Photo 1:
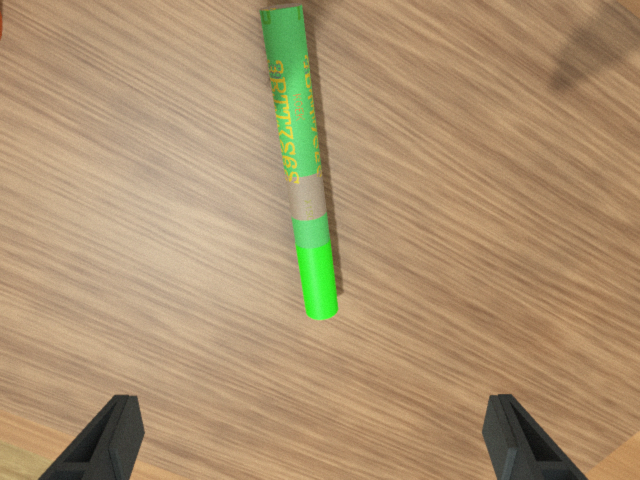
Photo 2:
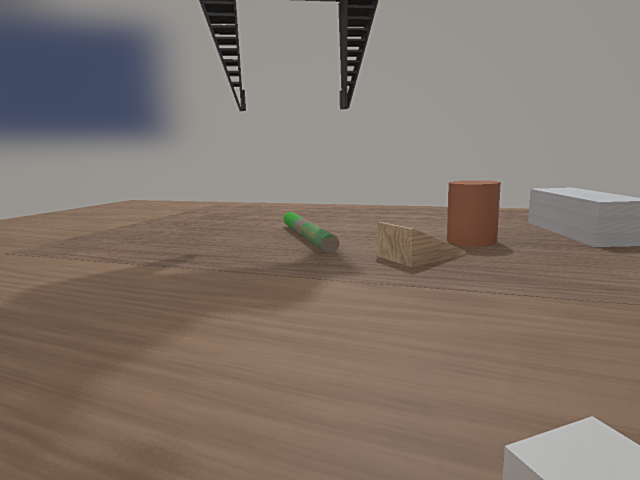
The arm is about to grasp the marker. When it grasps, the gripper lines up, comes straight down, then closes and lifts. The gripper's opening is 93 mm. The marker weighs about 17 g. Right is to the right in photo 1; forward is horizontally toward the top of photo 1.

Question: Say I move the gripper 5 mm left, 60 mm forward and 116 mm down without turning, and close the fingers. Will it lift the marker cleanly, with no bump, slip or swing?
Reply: Yes.

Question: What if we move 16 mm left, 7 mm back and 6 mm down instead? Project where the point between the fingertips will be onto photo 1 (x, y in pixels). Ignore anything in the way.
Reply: [259, 416]

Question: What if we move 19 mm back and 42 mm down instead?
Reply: [314, 362]

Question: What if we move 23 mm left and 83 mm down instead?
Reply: [256, 255]

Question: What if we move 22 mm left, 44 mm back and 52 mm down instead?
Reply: [258, 393]

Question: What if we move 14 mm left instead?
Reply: [263, 413]

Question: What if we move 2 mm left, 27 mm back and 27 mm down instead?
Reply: [309, 411]

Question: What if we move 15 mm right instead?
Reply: [369, 413]

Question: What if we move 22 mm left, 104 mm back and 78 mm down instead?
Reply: [270, 446]
